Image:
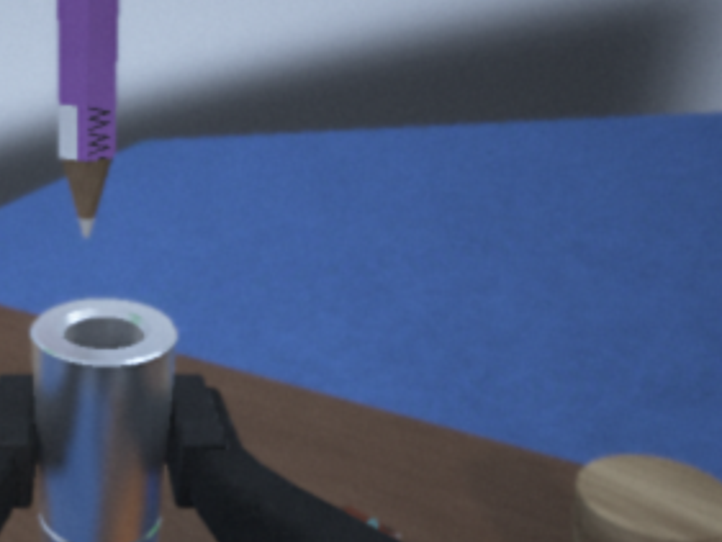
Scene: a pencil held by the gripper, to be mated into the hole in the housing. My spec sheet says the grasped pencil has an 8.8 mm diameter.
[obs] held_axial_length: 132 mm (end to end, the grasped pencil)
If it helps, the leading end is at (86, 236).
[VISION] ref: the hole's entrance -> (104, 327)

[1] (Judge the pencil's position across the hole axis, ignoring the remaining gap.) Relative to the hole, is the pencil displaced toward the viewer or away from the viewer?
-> Away from the viewer
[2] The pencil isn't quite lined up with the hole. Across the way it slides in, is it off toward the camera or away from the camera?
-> away
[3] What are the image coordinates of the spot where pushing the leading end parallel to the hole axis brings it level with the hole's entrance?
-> (86, 289)
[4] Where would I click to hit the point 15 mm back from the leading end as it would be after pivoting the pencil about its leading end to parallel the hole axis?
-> (87, 129)
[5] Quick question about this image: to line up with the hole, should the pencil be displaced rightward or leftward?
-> It should be displaced rightward.
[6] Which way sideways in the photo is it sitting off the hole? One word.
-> left
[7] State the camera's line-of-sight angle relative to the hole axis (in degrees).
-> 64°
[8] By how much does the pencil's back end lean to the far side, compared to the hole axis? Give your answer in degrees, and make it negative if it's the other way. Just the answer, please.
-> 0
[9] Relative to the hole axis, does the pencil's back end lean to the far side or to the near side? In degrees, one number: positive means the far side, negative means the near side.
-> 0
